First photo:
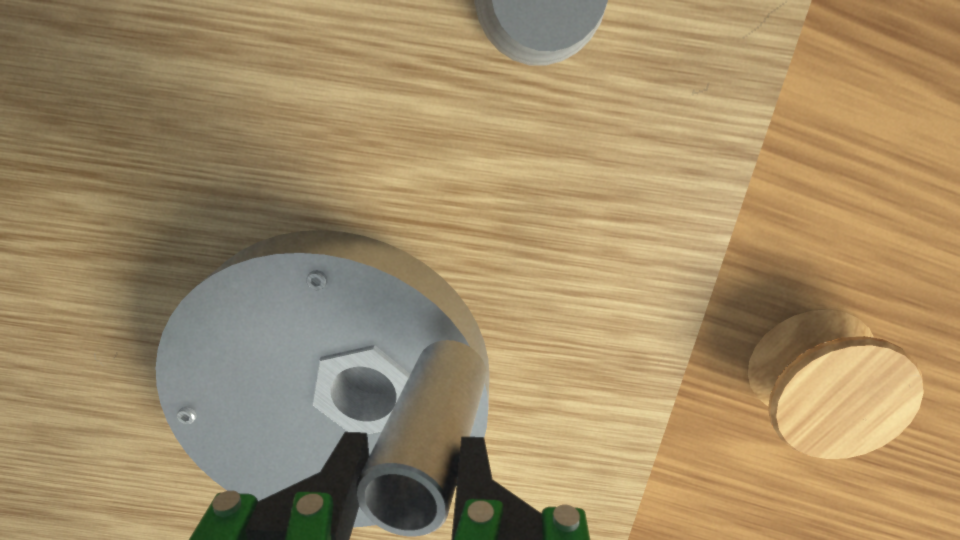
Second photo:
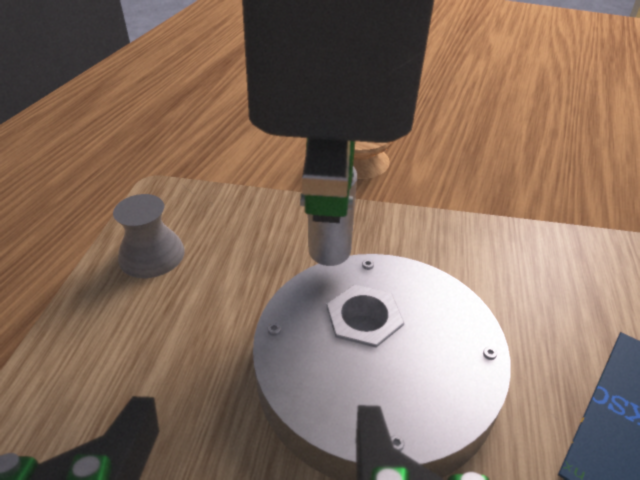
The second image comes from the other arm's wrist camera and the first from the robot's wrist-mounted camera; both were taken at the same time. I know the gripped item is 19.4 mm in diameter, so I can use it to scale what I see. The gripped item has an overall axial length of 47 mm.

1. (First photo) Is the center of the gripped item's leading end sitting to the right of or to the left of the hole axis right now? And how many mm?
right, 22.7 mm

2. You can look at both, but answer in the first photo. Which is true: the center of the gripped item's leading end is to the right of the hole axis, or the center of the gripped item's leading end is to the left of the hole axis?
right

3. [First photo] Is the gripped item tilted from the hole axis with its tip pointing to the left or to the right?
right

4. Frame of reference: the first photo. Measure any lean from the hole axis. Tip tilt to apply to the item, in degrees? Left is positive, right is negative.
+7°

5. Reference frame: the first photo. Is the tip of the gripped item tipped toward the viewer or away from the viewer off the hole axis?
toward

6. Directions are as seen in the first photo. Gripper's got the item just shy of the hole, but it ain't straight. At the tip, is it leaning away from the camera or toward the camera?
Toward

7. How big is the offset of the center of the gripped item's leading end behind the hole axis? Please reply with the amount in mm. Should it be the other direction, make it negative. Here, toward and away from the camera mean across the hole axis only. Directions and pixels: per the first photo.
-23.1

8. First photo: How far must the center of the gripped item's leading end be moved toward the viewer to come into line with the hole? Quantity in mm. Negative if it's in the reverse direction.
-23.1
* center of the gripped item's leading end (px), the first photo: [451, 370]
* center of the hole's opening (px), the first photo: [363, 394]
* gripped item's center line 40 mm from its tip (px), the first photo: [410, 478]
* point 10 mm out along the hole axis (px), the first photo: [355, 415]
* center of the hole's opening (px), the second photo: [364, 312]
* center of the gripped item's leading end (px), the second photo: [329, 248]
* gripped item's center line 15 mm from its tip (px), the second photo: [330, 227]
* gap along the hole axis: 10.0 mm
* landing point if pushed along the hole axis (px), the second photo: [329, 264]
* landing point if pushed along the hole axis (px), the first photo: [454, 351]

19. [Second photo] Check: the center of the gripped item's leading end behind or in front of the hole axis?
behind

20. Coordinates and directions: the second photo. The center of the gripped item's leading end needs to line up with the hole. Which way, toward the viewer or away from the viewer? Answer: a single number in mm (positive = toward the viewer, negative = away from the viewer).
27.6
